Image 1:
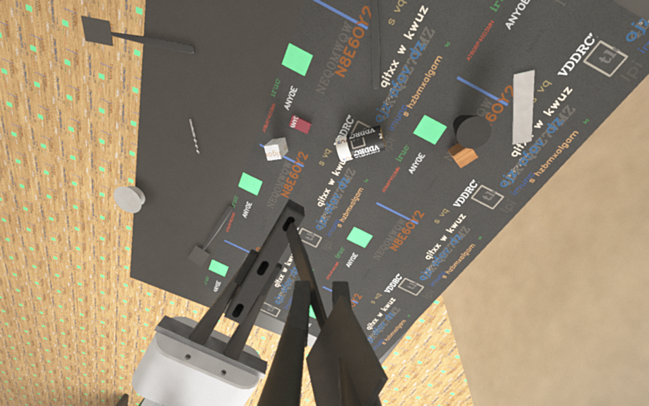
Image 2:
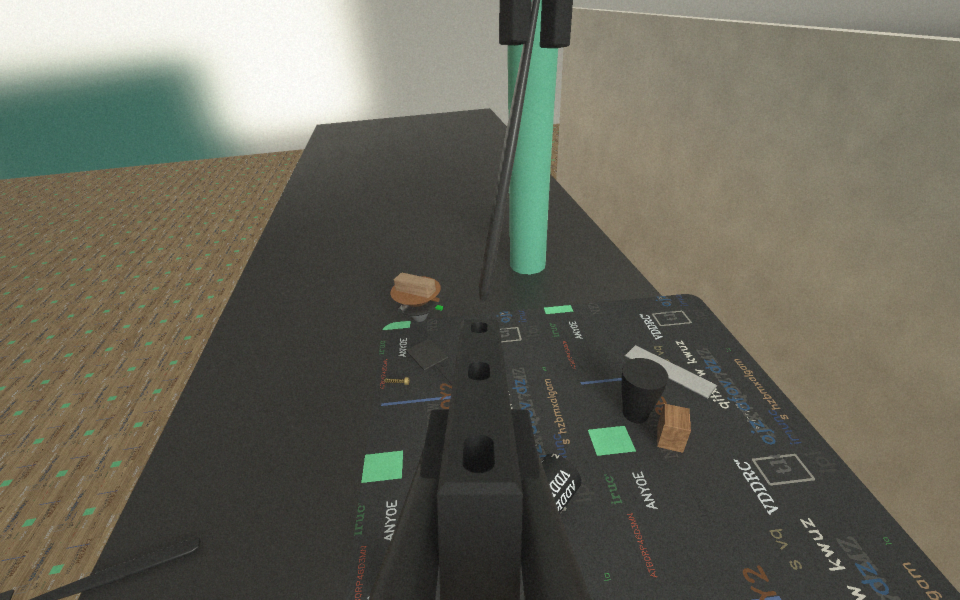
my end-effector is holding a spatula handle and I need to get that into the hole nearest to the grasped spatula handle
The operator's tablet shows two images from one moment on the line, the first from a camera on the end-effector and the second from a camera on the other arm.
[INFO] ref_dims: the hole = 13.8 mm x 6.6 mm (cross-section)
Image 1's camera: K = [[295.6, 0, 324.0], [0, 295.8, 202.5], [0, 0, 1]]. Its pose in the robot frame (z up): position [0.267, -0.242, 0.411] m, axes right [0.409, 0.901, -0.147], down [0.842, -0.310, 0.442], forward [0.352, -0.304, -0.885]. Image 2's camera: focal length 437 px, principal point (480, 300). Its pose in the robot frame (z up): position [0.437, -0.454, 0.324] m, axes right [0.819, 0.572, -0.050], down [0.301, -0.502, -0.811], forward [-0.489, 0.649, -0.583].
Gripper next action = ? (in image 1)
Swing the spatula handle's tail end 8° left and 5° up in the image, pivoting on its leading end. Turn it 4° clockwise, as seen from its tail end. Shift the spatula handle 1.6 mm left. Then guide it straight in.
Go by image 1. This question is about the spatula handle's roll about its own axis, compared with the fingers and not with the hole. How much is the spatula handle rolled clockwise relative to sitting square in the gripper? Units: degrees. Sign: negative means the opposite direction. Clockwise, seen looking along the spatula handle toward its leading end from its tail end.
+27
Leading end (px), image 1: (290, 227)
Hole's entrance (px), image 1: (288, 224)
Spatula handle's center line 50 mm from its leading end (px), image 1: (299, 255)
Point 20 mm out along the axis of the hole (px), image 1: (287, 230)
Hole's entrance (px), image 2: (479, 327)
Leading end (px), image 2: (482, 298)
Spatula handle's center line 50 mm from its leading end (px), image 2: (505, 168)
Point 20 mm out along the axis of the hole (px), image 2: (479, 278)
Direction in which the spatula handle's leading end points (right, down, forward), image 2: [-0.17, 0.95, 0.25]
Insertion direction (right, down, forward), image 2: [0.00, 0.97, 0.25]
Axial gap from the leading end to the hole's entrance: 11.8 mm
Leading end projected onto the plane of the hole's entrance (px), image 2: (482, 326)
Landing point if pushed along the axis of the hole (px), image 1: (290, 224)
